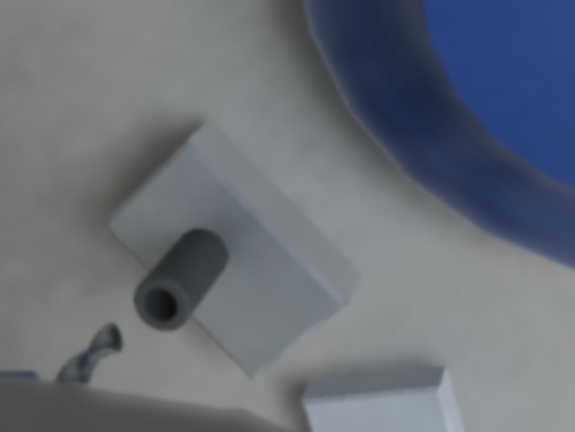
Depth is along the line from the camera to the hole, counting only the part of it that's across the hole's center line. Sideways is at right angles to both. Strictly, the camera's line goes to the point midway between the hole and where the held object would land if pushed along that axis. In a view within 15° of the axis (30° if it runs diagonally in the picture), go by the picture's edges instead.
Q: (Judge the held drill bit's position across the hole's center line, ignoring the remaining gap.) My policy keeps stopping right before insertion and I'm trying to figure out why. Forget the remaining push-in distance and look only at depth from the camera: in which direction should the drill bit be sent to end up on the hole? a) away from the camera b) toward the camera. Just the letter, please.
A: b

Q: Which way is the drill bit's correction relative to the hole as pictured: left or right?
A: Right

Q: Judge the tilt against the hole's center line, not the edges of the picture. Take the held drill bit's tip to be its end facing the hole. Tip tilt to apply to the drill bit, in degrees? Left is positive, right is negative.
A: +3°

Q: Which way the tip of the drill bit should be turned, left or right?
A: It should be turned to the left.
